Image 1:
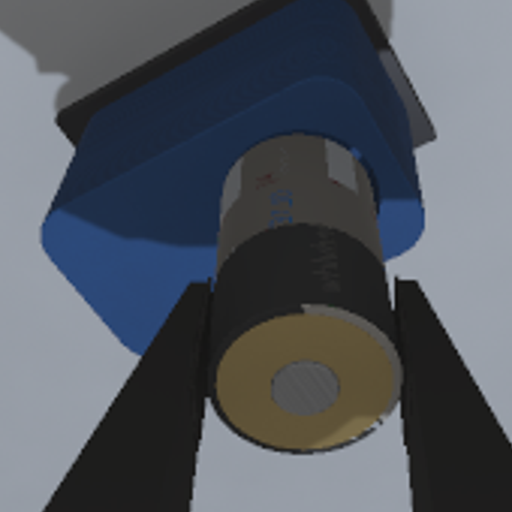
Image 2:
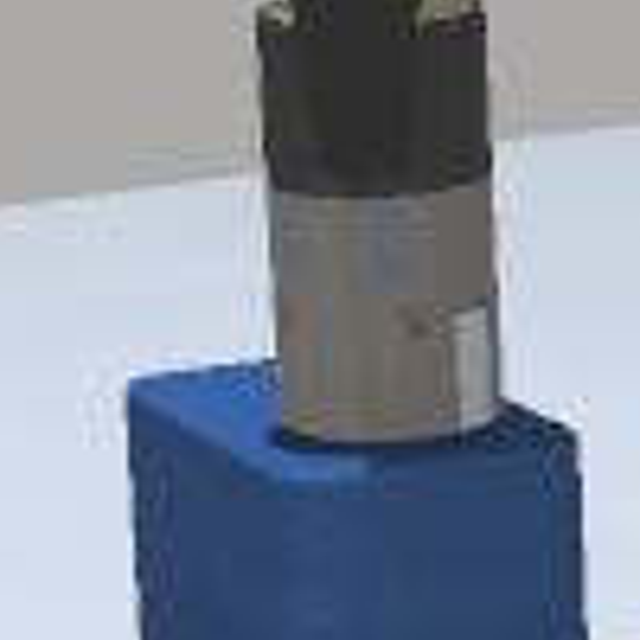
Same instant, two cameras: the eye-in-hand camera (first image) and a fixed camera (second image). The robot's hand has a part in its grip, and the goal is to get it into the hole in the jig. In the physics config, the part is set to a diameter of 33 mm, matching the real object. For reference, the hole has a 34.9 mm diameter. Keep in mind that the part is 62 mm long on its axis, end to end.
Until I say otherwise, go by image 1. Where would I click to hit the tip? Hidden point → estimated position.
(297, 202)

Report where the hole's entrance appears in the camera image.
(301, 201)

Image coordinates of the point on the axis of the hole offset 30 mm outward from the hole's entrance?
(298, 278)

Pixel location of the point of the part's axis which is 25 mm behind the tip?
(300, 265)

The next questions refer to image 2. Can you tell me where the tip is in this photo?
(391, 413)

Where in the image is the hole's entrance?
(383, 431)

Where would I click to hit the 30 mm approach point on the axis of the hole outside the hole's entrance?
(373, 230)

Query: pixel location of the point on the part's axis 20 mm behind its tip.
(384, 281)

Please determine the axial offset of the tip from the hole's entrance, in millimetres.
2.4

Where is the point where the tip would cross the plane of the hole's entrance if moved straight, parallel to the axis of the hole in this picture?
(392, 429)

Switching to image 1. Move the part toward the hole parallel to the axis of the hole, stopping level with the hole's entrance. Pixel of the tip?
(297, 196)

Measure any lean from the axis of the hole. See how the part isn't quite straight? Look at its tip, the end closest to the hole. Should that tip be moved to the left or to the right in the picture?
Right

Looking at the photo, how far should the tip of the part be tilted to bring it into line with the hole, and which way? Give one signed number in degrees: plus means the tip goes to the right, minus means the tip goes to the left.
2°

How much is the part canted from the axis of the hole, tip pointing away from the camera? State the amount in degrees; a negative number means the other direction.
0
